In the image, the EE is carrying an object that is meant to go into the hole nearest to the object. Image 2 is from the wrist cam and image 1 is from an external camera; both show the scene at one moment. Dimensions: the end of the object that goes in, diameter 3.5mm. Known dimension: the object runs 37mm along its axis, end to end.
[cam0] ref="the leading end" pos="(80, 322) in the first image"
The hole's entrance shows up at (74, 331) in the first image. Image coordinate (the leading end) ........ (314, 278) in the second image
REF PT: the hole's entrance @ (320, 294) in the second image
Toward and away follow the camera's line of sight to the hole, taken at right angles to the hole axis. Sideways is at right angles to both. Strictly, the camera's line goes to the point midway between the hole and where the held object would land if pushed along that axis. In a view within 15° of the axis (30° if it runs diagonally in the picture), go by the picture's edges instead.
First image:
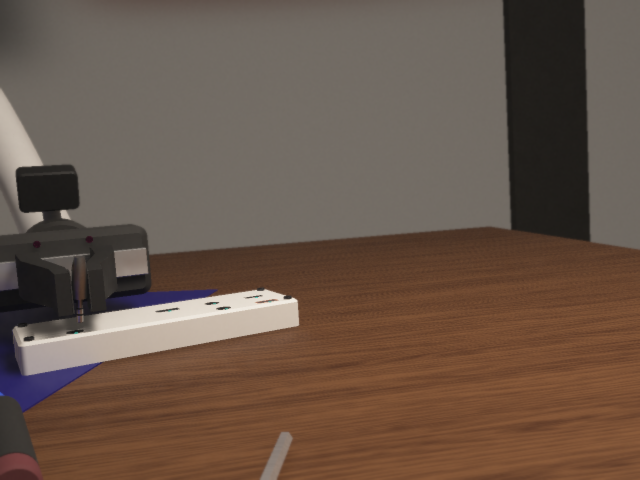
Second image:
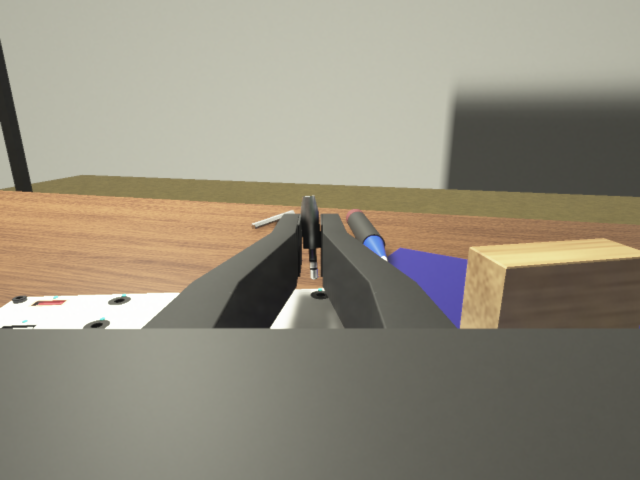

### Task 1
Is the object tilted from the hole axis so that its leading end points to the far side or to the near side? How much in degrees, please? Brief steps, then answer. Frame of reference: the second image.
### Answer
If it were straight, the object would be seen about 67° from end-on
It's seen about 76° from end-on
Its rear end leans 76 - 67 = 9° to the far side, so its leading end points to the near side
Final answer: Near side, 9 degrees
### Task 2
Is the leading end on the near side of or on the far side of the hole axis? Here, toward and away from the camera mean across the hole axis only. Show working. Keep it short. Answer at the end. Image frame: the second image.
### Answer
The second image: leading end at (314, 278), hole at (320, 294)
The first image: leading end at (80, 322), hole at (74, 331)
Let g be the gap along the axis, d the offset away from the second image's camera, and s the offset to the right in the second image
s ≈ -2.8 mm
In the second image it looks 7.1 mm out along the axis: 0.91 g + 0.42 d = 7.1
In the first image it looks 4.8 mm out along the axis: 0.98 g - 0.2 d - 0.01 s = 4.8
Solving: g = 5.8 mm, d = 4.4 mm
Final answer: Far side
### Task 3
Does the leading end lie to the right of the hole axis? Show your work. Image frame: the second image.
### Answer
Leading end at (314, 278), hole at (320, 294)
Gap along the axis ≈ 5.8 mm
Pushed straight in, it lands at (314, 290)
Its miss has a component of 6.3 px left
Scale that way ≈ 2.25 px/mm
Offset = 6.3 / 2.25 = 2.8 mm
Final answer: No
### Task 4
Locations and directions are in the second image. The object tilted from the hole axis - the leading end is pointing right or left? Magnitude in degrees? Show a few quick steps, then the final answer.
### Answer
Leading end at (314, 278)
30 mm back along its center line: (309, 211)
If it were straight, that would be at (314, 212)
The difference has a component of 4.8 px left
At about 2.33 px/mm, that's 4.8 / 2.33 = 2.1 mm
Its rear end leans asin(2.1 / 30) = 4° that way, so its leading end points right
Final answer: Right, 4 degrees
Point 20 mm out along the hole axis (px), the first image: (71, 295)
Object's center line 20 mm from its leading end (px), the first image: (79, 286)
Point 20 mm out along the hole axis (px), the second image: (320, 251)
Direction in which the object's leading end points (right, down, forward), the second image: [0.07, 0.99, 0.14]
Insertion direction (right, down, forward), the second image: [0.00, 0.96, 0.30]
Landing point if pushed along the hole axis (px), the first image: (81, 332)
